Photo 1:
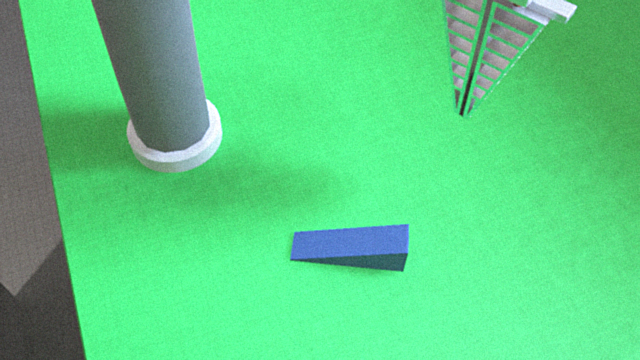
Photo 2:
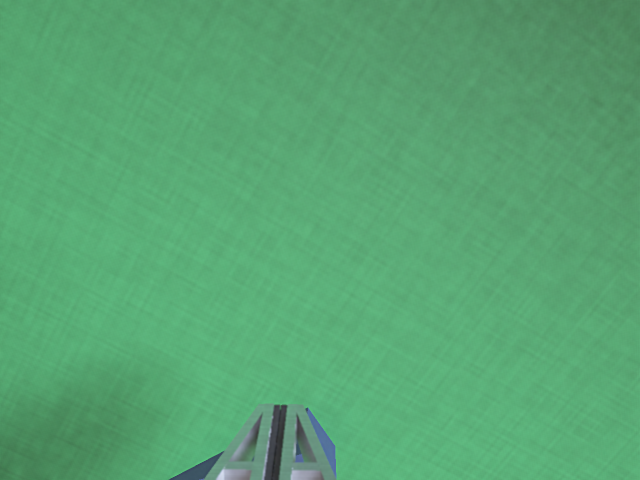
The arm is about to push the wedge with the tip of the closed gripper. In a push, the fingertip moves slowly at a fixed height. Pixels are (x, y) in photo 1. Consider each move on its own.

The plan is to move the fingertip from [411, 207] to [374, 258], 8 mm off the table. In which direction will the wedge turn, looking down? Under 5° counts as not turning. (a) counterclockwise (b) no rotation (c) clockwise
c

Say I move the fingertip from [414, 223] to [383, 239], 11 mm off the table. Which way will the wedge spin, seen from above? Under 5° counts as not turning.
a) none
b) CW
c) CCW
b

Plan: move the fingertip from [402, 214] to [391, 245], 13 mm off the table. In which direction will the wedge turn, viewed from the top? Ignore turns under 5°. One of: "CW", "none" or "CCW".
CW
